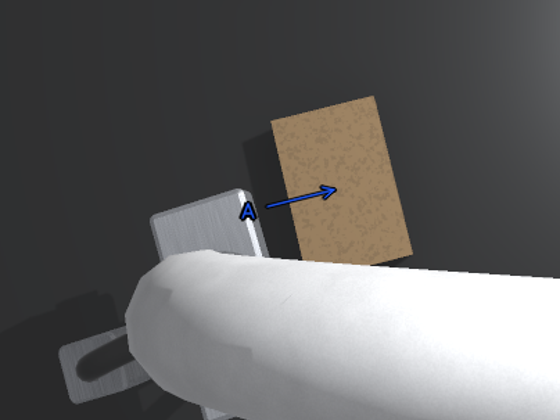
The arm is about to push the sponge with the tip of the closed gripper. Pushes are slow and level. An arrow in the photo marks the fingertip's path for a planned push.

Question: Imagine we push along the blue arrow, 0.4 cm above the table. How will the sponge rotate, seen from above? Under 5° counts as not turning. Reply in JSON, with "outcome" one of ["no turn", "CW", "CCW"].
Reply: {"outcome": "no turn"}
